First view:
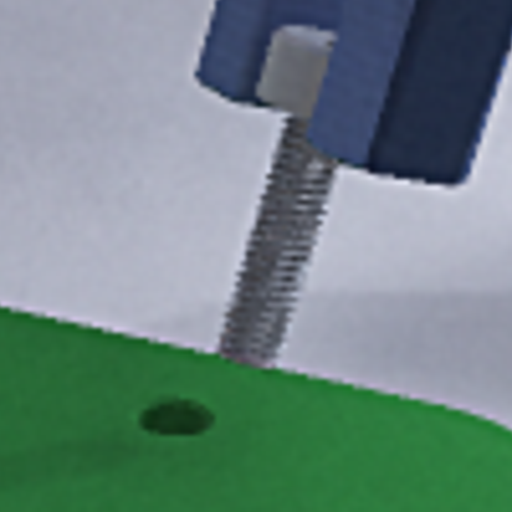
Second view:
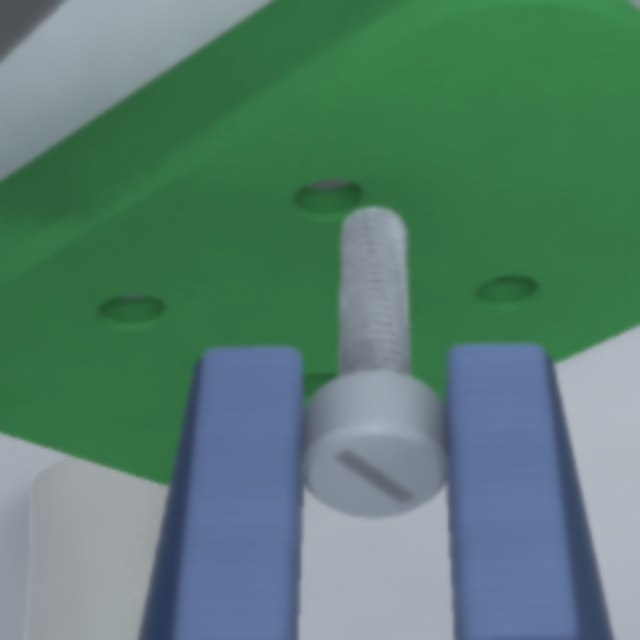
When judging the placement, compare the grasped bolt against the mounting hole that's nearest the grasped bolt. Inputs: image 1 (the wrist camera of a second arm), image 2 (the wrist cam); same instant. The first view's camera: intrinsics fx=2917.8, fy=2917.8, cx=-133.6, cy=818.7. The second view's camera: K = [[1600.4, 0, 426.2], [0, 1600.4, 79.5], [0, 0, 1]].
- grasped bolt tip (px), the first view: [246, 359]
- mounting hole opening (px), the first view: [172, 416]
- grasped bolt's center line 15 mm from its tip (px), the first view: [297, 192]
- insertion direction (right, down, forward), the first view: [-0.02, 0.82, 0.57]
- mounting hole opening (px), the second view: [329, 201]
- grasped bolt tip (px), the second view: [373, 229]
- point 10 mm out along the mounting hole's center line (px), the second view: [337, 292]
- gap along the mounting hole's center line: 6 mm
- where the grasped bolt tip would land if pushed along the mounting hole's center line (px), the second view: [367, 170]
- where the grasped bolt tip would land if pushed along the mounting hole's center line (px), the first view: [239, 425]
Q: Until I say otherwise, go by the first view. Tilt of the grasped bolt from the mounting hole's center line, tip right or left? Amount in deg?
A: left, 11 degrees
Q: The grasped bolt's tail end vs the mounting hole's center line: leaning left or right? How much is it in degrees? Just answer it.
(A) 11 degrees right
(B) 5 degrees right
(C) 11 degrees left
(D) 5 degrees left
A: A
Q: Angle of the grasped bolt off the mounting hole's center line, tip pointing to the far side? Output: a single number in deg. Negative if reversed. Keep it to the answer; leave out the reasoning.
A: -12
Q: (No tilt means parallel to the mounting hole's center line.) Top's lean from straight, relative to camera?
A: 12° away from the camera.
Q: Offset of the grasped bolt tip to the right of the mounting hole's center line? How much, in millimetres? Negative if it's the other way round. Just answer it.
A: +6
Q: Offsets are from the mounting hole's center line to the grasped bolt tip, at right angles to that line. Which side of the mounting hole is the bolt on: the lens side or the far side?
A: the lens side
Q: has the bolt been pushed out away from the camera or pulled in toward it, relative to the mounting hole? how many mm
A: pulled in toward the camera, 1 mm
